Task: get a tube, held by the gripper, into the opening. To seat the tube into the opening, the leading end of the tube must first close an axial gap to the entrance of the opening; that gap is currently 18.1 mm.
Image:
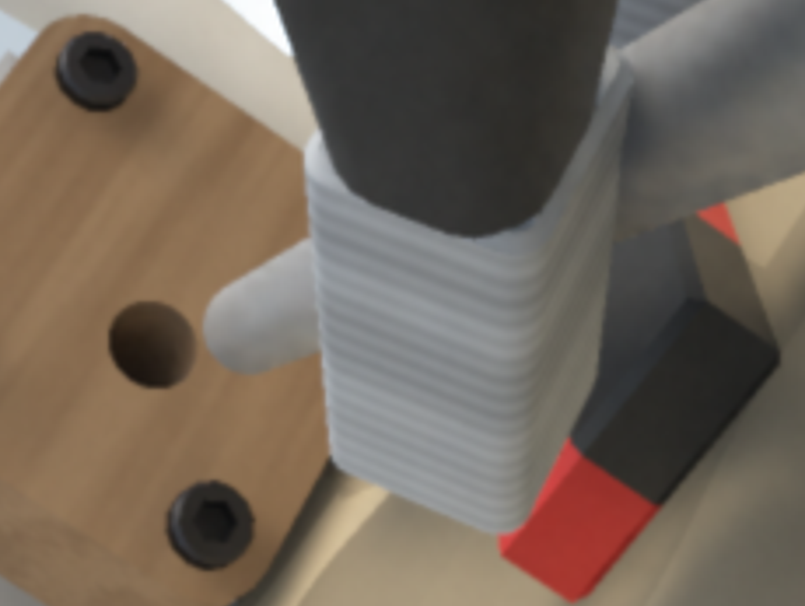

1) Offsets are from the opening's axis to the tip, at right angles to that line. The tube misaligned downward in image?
Yes
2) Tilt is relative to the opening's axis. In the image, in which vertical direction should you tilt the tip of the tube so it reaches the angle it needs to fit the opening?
Down
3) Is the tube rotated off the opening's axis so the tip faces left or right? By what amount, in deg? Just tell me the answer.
7° right
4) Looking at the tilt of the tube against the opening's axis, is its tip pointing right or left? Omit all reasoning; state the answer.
right
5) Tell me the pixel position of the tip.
(249, 327)
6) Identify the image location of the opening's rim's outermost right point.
(197, 351)
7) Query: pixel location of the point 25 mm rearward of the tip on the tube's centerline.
(342, 283)
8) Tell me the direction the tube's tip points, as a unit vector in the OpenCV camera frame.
[-0.29, 0.17, 0.94]
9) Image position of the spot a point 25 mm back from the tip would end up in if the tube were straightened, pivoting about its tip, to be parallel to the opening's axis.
(397, 179)
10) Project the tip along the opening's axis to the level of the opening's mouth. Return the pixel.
(166, 410)
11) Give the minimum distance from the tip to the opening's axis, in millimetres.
5
